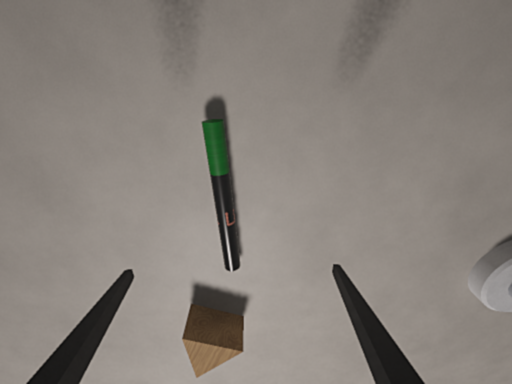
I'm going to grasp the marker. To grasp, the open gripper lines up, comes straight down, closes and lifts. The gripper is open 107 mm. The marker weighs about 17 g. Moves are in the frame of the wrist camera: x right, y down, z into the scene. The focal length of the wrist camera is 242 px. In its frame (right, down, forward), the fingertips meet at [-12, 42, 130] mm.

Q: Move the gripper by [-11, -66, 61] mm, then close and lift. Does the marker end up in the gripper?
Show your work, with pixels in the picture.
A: Open fingertips: [158, 162] and [294, 160]
Their height above the table: 8 mm
Way in: clear.
The fingers overlap it by 8 mm from their tips.
Width at the pads: 15 mm
Once gripped, the pads press on it head-on.
Weight: about 17 g
Center of mass: [224, 203], 38 mm horizontally from the middle of where it's gripped
The pads can hold that.
Answer: Yes
